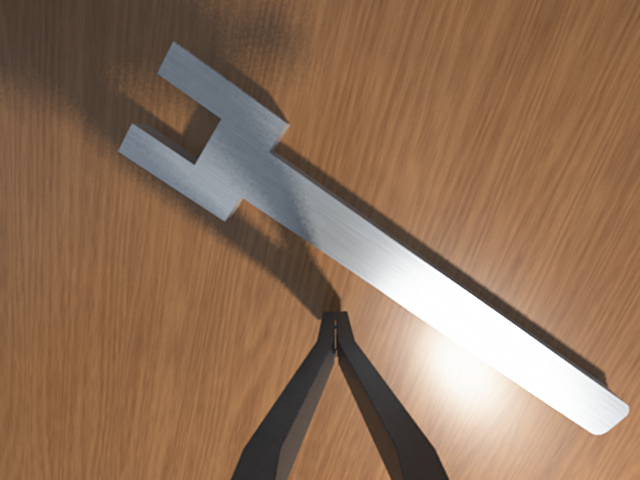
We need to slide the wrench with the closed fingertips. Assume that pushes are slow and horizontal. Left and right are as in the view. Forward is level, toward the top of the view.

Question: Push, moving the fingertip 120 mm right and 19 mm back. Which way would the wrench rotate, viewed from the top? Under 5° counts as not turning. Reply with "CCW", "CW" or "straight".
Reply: CCW

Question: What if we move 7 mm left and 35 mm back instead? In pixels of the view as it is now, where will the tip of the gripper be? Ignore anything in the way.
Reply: (320, 382)

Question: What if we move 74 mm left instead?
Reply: (182, 319)

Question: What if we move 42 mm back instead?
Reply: (334, 396)
